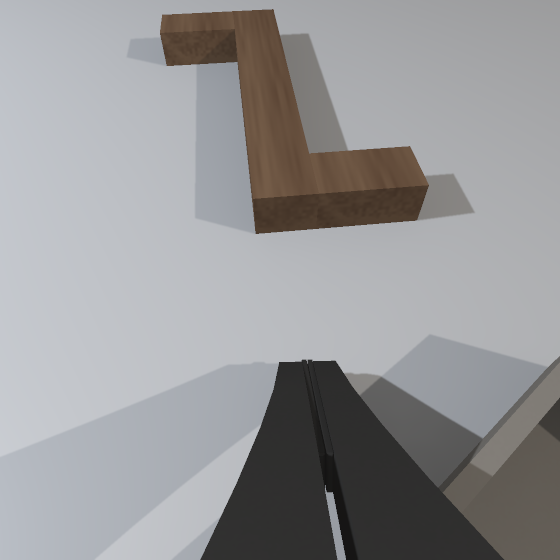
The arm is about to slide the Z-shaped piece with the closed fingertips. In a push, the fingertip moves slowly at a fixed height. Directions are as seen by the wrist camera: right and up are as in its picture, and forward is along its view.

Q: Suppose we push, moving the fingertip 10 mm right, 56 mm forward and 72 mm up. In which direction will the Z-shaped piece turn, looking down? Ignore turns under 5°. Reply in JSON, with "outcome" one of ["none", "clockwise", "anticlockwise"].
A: {"outcome": "anticlockwise"}

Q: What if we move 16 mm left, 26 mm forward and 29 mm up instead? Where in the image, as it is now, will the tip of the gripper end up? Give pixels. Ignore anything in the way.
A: (247, 259)
